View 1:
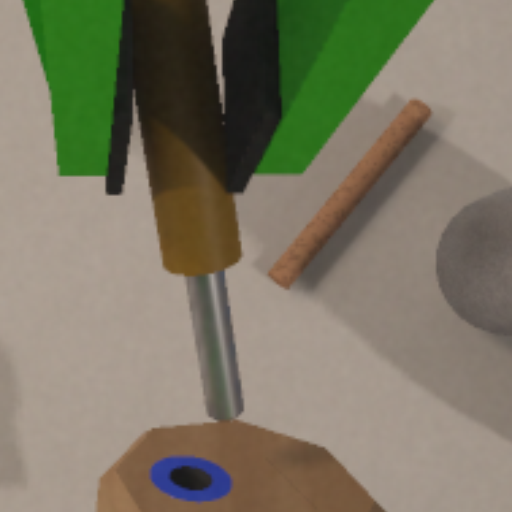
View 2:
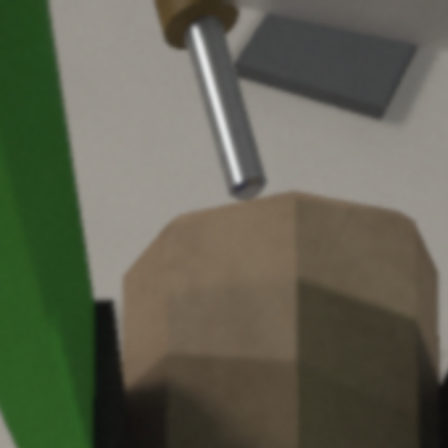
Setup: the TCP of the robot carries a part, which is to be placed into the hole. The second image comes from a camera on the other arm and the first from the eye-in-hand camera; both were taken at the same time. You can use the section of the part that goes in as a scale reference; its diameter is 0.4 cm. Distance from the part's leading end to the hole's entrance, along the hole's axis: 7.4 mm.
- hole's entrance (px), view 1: [190, 478]
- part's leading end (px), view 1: [226, 414]
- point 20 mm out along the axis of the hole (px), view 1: [214, 308]
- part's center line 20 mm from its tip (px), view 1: [199, 240]
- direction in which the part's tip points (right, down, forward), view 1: [0.19, 0.91, 0.38]
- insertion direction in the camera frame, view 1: [-0.08, 0.92, 0.39]
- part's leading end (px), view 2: [249, 193]
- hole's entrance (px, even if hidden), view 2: [221, 260]
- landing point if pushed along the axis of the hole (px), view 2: [249, 265]
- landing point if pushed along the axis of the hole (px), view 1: [217, 474]
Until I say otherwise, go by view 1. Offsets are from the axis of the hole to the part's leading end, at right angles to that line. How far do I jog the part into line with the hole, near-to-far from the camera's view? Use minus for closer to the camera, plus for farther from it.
-2 mm
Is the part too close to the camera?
No.
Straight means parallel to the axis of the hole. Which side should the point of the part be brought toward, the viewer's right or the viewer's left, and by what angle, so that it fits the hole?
The viewer's left, 14.9°
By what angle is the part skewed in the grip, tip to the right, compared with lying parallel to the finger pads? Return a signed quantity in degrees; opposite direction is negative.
10.4
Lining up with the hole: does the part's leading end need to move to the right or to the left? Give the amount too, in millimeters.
left, 3 mm
